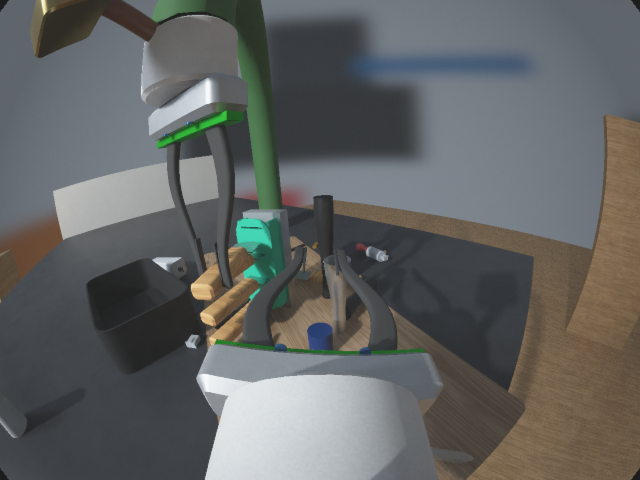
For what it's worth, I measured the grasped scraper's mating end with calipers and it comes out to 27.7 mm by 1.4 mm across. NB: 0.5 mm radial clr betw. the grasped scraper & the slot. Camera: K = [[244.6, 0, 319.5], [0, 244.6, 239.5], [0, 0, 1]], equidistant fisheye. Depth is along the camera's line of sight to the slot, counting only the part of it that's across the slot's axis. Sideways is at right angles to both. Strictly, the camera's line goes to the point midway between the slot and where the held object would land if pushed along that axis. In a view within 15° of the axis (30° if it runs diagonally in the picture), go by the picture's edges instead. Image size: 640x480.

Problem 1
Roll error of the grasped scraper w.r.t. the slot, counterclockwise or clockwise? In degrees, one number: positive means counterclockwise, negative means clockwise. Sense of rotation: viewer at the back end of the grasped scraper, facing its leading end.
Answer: 0

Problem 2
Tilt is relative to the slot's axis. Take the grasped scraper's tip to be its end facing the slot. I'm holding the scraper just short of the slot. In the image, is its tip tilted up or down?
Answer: Up

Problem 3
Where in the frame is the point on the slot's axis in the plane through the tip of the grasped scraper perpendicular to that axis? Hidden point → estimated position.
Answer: (247, 229)

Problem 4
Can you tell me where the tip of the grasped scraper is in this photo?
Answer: (249, 241)

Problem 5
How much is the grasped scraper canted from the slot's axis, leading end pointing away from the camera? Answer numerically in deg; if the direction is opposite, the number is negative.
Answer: +16

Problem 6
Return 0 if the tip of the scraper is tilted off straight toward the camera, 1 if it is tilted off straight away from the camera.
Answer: 1

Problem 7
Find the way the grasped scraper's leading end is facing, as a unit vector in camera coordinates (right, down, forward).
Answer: [0.05, -0.32, 0.95]

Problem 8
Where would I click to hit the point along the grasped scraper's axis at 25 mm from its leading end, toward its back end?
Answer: (242, 249)

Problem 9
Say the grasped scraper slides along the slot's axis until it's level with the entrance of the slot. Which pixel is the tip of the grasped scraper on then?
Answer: (253, 239)
